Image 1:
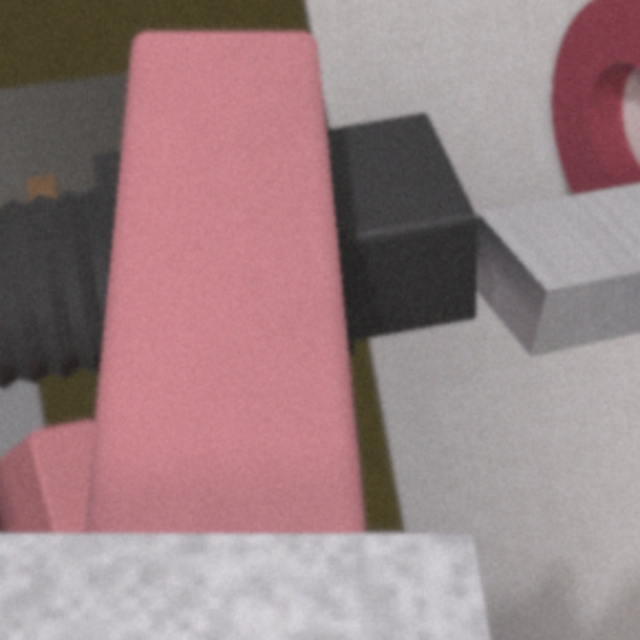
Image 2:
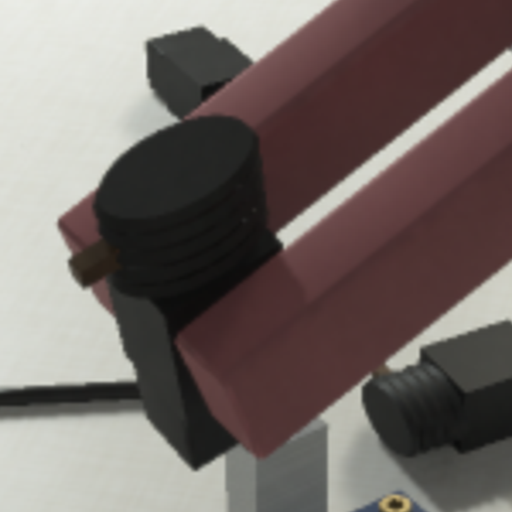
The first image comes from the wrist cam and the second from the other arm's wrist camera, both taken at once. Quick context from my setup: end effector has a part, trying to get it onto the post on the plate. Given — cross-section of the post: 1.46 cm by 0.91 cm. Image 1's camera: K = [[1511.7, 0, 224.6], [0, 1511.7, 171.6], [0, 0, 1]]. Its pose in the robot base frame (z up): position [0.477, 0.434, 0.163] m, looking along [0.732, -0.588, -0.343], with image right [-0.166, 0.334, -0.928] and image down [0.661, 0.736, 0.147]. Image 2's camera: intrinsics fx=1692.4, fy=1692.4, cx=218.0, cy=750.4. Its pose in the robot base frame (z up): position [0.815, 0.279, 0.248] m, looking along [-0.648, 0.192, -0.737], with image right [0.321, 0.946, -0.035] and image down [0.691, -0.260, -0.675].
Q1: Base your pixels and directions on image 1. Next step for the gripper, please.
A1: Tilt the part's rear end 16.1 degrees to the near side, pivoting on its leading end. Shift the part 0.009 m toward the bottom of the picture and 0.002 m to the near side. Then push it straight on.
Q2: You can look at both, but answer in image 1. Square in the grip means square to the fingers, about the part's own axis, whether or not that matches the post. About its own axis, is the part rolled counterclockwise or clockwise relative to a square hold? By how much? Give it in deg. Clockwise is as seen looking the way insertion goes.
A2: 0.5 degrees clockwise
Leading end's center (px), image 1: (451, 213)
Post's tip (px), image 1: (504, 283)
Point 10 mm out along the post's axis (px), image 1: (423, 299)
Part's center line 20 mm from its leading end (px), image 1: (274, 244)
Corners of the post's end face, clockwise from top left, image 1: (478, 212), (547, 290), (530, 356), (465, 276)
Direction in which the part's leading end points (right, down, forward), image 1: [0.98, -0.17, 0.07]
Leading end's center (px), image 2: (220, 412)
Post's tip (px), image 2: (276, 427)
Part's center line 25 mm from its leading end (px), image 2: (200, 306)
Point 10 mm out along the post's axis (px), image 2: (275, 375)
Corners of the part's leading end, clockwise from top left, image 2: (143, 416), (245, 352), (298, 408), (194, 474)
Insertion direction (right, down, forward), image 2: [0.04, 0.67, 0.74]
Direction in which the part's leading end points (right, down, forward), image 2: [0.12, 0.45, 0.88]
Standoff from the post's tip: 0.003 m
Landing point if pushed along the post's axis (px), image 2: (221, 429)
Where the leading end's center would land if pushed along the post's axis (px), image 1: (477, 208)
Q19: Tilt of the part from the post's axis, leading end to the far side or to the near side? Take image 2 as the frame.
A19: Far side
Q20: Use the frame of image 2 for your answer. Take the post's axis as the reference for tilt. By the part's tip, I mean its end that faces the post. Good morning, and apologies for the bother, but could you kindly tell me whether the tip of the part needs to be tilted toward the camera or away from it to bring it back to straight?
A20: Toward
